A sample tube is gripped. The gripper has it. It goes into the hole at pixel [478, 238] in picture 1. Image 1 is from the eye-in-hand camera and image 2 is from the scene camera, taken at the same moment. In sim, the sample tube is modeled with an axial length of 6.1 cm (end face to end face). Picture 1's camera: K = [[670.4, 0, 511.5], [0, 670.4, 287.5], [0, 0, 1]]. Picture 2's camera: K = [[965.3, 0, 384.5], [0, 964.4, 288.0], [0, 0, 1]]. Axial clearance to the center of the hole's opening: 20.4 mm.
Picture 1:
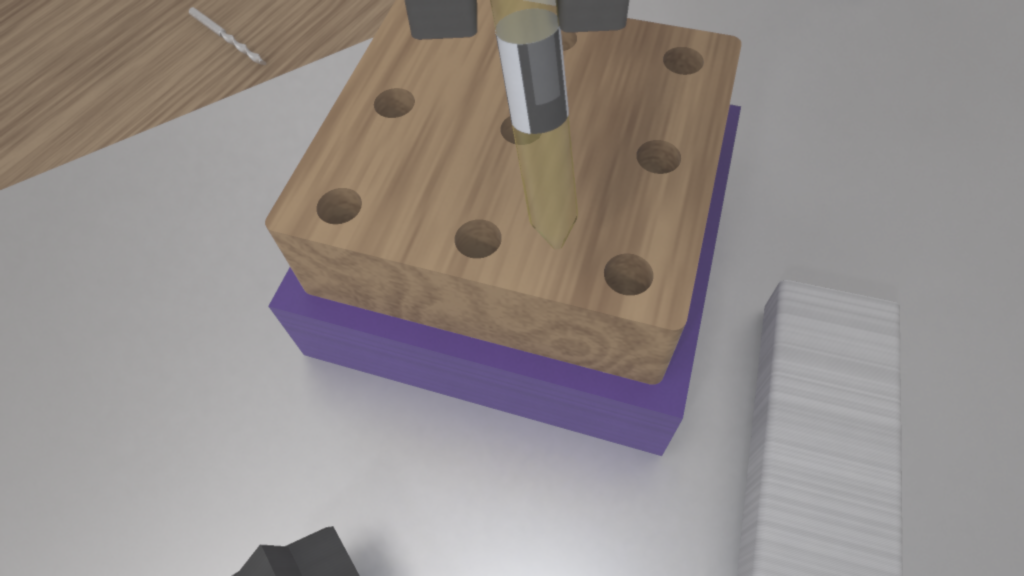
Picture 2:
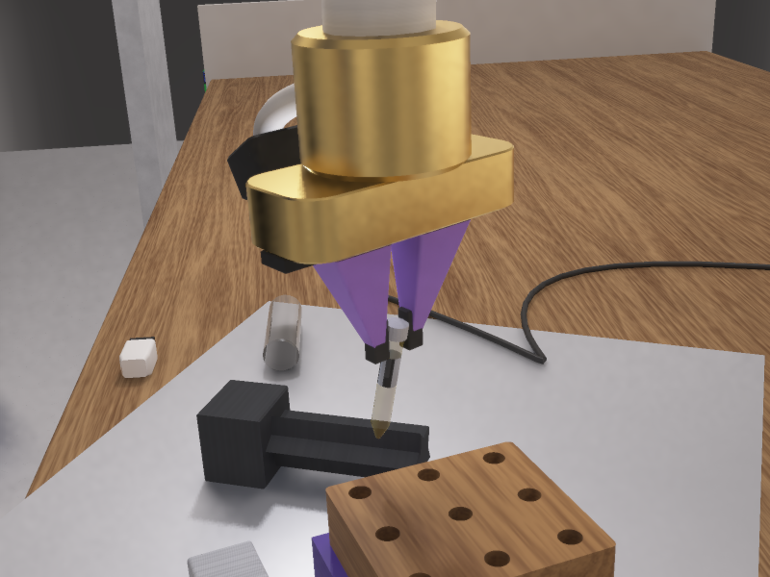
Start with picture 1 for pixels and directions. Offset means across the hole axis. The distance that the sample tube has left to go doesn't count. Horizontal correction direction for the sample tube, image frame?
left
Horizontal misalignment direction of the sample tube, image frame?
right
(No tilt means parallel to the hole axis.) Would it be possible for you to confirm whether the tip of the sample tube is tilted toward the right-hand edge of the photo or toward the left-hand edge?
It is tilted toward the right-hand edge.
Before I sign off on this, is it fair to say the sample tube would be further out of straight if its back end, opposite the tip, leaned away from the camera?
Yes
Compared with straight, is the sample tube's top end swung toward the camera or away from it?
The top end is swung away from the camera.
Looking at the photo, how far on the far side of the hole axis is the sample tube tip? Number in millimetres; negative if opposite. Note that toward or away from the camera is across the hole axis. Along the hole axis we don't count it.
-17
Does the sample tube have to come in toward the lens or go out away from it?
out
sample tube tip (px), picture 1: (557, 245)
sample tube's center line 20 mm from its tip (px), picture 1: (546, 164)
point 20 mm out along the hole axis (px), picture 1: (470, 182)
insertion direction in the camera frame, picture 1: [0.03, 0.50, 0.86]
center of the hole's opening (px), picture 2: (428, 474)
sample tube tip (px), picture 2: (378, 437)
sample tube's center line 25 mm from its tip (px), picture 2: (385, 392)
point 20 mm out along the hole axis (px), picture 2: (427, 438)
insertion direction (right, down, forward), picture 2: [0.04, 0.93, 0.37]
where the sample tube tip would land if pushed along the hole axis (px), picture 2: (379, 474)
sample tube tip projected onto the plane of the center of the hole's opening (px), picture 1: (555, 297)
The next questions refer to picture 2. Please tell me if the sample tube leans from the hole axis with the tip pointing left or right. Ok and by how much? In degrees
left, 10 degrees
